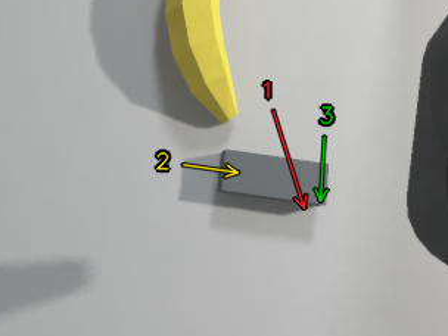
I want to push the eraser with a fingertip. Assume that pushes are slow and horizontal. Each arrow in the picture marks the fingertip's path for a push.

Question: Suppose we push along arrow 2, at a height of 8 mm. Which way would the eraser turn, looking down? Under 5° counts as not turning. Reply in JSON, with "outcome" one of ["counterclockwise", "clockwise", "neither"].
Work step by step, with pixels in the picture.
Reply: The push goes from [183, 164] to [237, 172].
In the picture, it goes mostly right.
The center of mass is at [271, 178].
The push's line passes through the center of mass.
Pushing right, through the center of mass, slides it with almost no turn.
Answer: {"outcome": "neither"}
